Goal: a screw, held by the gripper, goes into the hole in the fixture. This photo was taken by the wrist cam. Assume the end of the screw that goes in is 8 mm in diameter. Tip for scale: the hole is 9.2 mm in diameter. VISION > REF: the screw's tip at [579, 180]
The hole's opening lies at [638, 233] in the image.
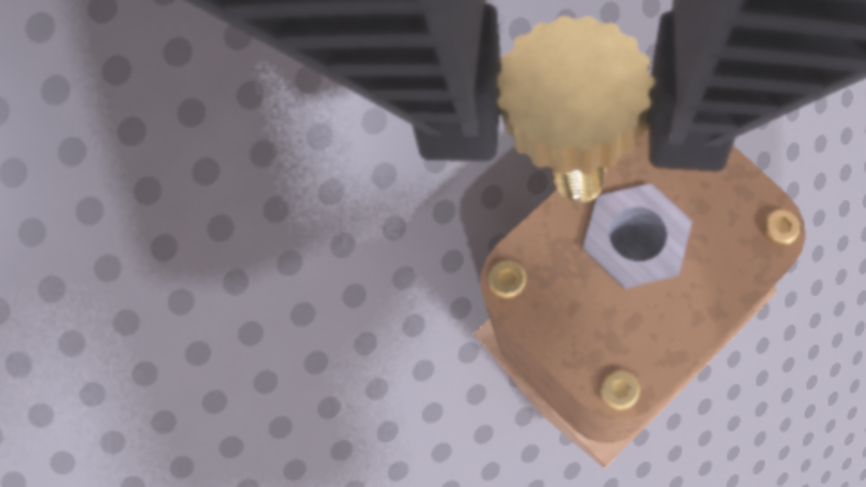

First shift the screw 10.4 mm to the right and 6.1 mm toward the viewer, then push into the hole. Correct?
No. Tilt the screw's back end 2.4° to the right, pivoting on its tip. Then make that move, and slide it straight in.
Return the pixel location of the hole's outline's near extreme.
[634, 261]
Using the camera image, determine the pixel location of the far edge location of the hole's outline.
[642, 207]
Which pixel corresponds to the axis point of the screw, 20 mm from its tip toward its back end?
[576, 122]
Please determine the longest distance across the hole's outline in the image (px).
59
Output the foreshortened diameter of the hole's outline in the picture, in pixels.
54
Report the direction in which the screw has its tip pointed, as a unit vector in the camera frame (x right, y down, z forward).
[0.02, 0.19, 0.98]
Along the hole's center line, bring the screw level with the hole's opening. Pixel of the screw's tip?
[578, 188]
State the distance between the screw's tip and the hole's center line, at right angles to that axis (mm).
12.0
